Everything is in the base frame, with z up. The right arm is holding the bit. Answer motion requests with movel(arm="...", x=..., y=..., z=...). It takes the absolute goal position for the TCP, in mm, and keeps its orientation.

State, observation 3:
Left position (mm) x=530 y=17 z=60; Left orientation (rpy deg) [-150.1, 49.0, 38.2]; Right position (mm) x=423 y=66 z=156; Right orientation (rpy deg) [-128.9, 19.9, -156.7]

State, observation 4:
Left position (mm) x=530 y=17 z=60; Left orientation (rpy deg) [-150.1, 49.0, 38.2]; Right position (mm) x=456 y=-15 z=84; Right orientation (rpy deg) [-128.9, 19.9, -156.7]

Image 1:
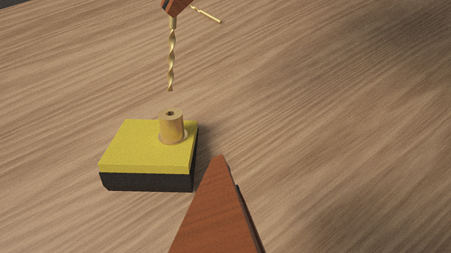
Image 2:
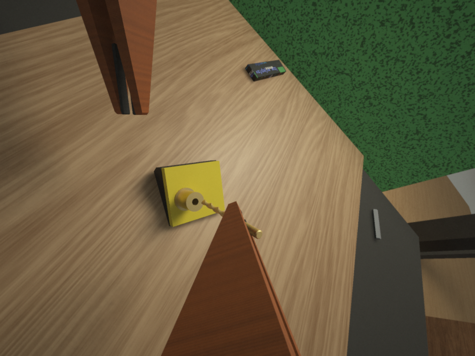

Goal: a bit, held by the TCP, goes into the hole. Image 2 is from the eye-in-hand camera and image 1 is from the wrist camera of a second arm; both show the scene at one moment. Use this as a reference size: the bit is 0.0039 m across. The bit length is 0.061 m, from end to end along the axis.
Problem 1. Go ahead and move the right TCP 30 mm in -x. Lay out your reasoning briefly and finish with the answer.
Now at x=456 y=-15 z=84
Move by x=-30 y=0 z=0
x: 456 - 30 = 426
y: -15 + 0 = -15
z: 84 + 0 = 84
So: movel(arm="right", x=426, y=-15, z=84)
